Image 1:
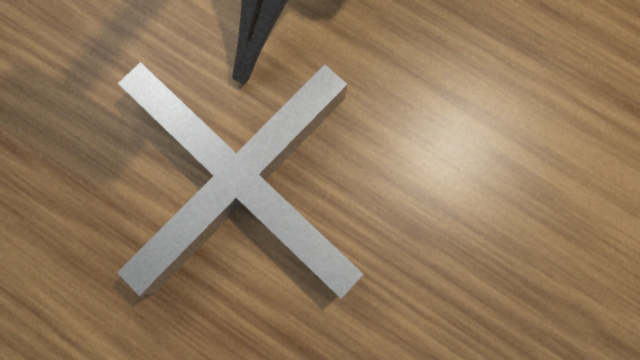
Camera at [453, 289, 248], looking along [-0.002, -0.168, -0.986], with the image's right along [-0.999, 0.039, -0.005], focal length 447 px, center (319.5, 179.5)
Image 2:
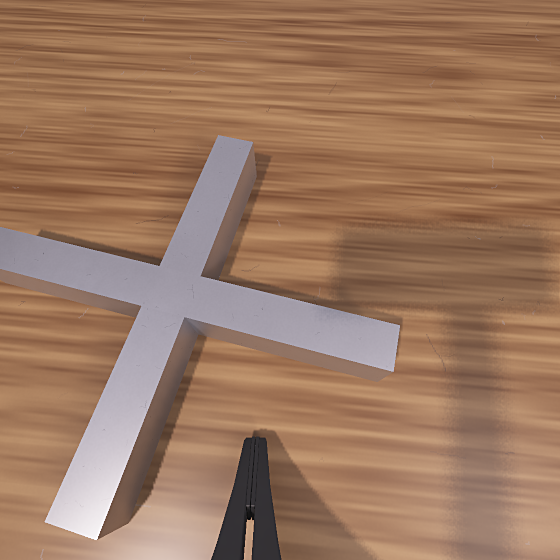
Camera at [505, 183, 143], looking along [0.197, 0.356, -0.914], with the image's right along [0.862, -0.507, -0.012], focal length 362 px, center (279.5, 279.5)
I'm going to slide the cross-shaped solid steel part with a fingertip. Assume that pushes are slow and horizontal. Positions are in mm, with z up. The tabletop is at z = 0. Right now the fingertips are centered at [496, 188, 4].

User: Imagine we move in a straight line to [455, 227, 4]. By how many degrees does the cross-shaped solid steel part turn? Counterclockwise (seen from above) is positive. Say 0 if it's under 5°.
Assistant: -17

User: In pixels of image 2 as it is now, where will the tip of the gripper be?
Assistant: [106, 403]
